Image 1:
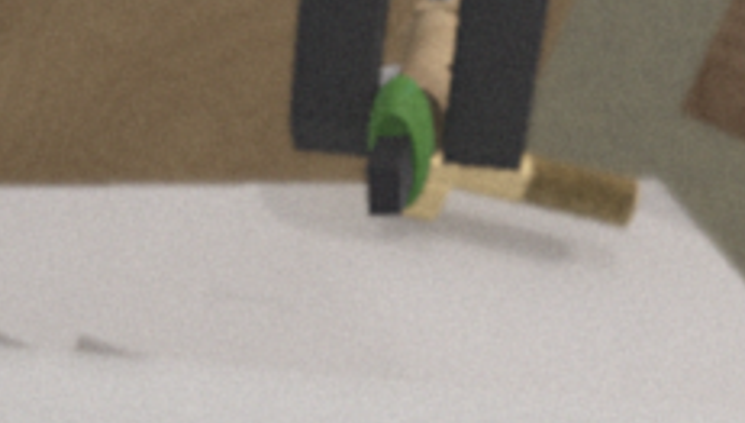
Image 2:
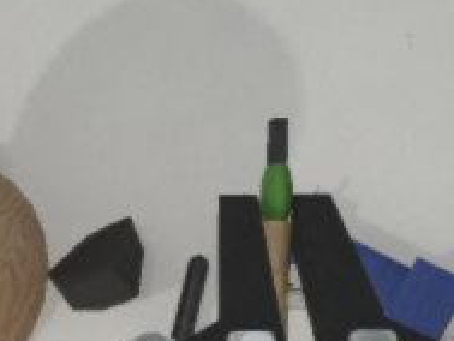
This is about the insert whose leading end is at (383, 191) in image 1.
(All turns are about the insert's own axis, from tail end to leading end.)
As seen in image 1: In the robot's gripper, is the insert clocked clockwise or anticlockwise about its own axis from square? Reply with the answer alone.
Anticlockwise

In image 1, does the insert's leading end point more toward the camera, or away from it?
Toward
